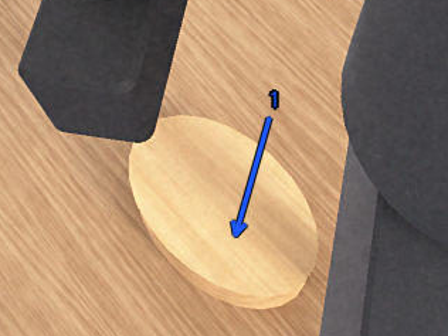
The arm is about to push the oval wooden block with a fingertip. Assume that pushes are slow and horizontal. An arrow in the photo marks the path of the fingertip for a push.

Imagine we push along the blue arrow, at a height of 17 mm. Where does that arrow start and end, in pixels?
From (269, 118) to (235, 234)

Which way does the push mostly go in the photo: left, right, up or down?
down

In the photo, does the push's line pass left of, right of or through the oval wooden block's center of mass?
Right of it

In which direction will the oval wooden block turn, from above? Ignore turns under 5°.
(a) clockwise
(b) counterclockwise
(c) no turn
a
